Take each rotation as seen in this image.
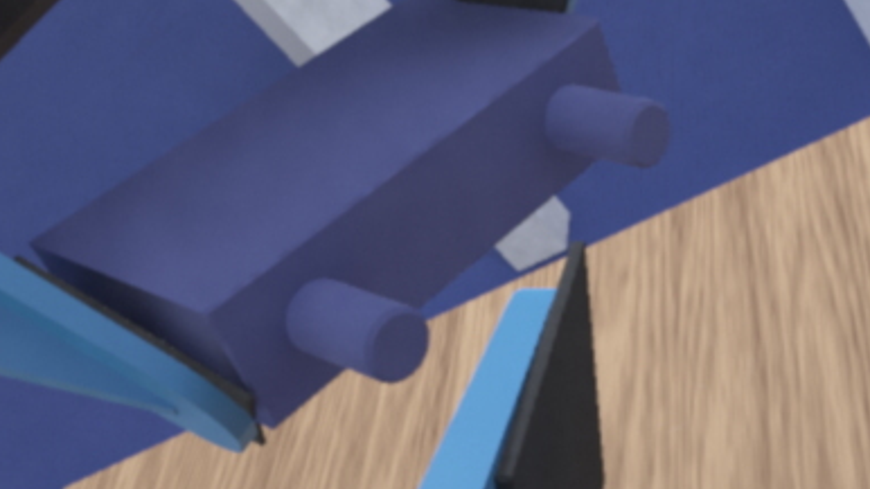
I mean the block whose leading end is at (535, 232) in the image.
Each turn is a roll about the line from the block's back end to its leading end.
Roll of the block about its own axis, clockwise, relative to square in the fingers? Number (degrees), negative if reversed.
15
